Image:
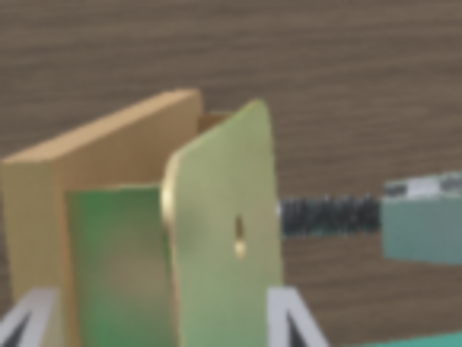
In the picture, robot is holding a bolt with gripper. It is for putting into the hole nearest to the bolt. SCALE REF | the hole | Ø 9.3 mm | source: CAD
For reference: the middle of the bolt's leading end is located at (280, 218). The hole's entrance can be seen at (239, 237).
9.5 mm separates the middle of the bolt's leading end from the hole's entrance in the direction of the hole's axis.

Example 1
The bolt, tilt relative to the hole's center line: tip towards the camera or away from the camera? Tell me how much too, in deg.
0°
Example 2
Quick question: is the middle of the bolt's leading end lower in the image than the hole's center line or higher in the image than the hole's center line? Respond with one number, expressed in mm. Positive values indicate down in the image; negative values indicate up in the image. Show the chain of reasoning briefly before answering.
Tip at (280, 218), hole at (239, 237)
Gap along the axis ≈ 9.5 mm
Pushed straight in, it lands at (230, 221)
Its miss has a component of 16.9 px up in the image
Scale that way ≈ 5.18 px/mm
Offset = 16.9 / 5.18 = 3.3 mm
So: -3.3
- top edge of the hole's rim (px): (238, 213)
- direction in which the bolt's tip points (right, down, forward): [-0.99, 0.05, 0.16]
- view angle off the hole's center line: 80°
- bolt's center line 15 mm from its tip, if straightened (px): (360, 215)
